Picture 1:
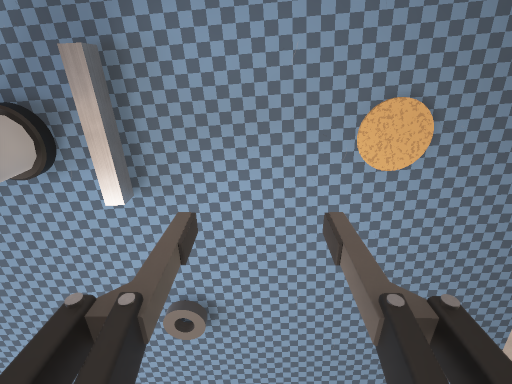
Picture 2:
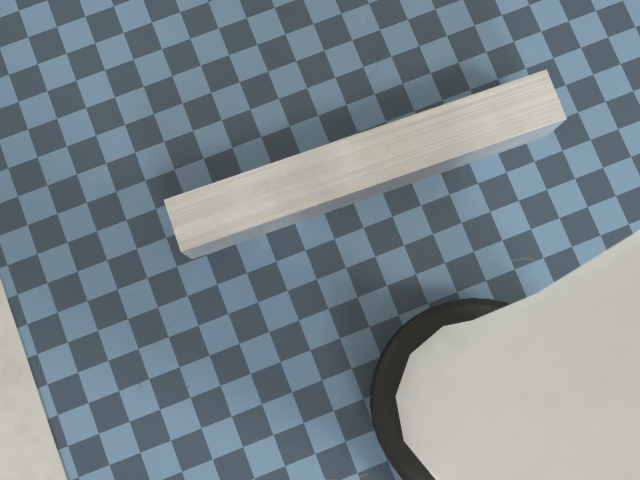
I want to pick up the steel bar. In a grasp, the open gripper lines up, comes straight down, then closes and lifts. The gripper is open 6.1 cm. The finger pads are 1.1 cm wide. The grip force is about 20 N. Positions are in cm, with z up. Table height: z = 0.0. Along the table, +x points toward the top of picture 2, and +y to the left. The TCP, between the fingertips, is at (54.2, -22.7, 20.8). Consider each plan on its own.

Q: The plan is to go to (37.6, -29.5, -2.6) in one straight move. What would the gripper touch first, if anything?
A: The steel bar

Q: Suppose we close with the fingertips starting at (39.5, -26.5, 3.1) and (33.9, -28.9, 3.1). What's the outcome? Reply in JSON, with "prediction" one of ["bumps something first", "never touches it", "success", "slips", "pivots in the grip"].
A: {"prediction": "never touches it"}

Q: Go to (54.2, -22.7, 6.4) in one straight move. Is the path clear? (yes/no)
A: yes

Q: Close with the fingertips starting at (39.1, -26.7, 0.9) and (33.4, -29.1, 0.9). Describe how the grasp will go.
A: It's held firmly, and lifts cleanly.

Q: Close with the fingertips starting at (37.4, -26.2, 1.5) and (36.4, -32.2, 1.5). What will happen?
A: A finger hits the steel bar on the way in.

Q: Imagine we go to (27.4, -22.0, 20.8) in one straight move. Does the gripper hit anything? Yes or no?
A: No

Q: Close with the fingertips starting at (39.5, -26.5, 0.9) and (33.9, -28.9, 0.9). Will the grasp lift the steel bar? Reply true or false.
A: true

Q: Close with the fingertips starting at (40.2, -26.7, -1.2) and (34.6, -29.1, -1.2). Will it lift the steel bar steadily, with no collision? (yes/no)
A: no

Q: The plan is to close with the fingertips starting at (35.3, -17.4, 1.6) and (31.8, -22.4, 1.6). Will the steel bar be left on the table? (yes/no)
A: yes

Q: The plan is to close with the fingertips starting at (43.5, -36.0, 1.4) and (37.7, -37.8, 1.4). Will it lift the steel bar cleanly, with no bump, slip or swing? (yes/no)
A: no
